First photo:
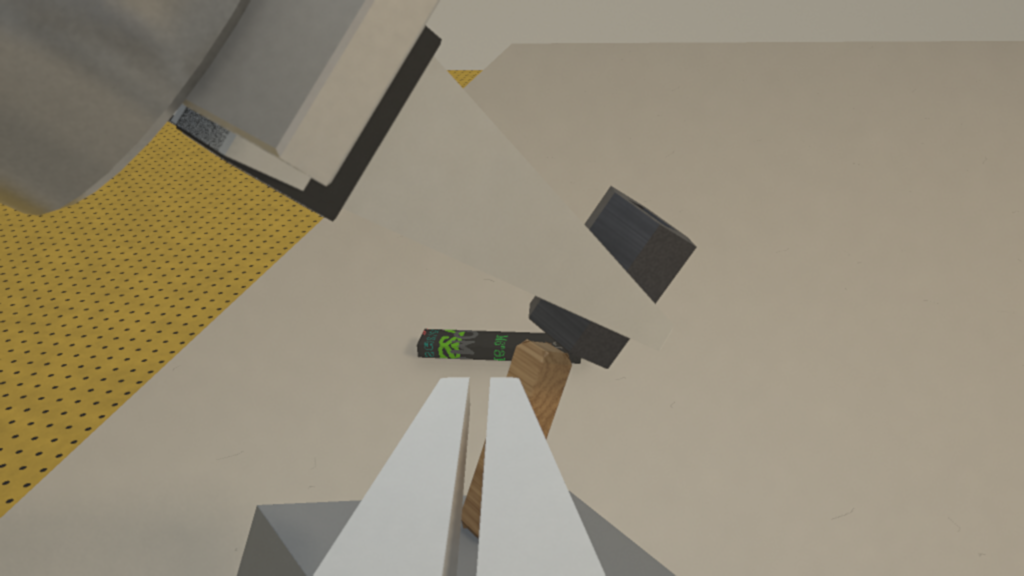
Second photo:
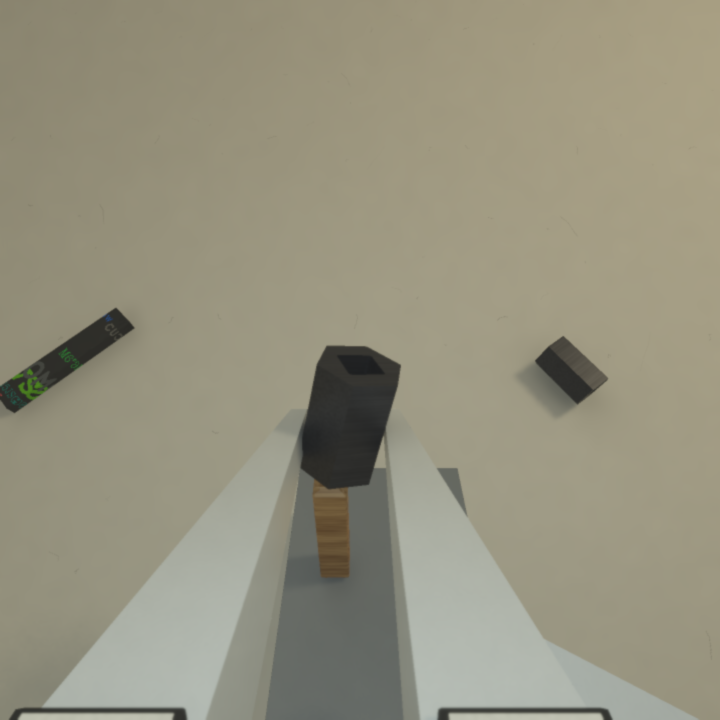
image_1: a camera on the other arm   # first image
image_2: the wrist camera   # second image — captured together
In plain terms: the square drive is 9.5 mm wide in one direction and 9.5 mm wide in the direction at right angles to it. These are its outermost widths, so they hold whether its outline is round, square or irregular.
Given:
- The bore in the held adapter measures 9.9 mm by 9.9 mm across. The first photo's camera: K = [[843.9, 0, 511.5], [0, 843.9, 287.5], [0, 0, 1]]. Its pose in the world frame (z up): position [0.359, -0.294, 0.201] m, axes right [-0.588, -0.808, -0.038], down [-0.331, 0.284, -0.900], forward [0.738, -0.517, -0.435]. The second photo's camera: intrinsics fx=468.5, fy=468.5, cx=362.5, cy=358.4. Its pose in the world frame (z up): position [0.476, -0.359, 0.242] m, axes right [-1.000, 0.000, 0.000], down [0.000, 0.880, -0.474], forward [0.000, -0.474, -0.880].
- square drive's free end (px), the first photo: (547, 347)
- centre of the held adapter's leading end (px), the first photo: (567, 336)
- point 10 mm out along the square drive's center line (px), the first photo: (561, 304)
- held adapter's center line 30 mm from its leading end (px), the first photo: (647, 222)
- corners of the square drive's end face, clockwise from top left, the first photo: (523, 338), (549, 341), (571, 355), (545, 352)
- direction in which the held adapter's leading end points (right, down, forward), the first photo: [-0.55, 0.81, 0.22]
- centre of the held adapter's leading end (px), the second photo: (336, 462)
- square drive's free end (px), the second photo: (330, 479)
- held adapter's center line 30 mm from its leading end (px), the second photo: (359, 370)
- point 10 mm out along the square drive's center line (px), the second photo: (328, 454)
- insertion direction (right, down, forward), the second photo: [0.00, 0.80, 0.60]
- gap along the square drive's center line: 0.35 cm
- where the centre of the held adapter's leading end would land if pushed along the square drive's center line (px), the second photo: (336, 470)
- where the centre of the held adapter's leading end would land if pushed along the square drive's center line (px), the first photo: (562, 351)
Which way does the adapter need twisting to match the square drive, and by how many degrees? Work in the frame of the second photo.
Clockwise, 21°
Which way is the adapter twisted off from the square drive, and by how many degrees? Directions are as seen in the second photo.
Counterclockwise, 21°
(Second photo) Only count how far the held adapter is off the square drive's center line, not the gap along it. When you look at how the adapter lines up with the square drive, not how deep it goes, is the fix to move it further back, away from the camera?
No
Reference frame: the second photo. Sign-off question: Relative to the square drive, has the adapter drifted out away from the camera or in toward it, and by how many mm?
Out away from the camera, 2.7 mm
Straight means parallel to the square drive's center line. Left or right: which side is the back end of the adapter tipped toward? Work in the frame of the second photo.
Right
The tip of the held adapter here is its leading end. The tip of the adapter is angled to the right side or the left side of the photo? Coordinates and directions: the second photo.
It is angled to the left side.
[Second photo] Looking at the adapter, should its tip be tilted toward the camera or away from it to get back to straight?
away
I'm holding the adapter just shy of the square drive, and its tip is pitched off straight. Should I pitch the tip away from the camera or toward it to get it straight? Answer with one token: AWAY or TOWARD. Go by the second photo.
AWAY
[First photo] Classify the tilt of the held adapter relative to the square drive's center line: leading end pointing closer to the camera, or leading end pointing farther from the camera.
farther
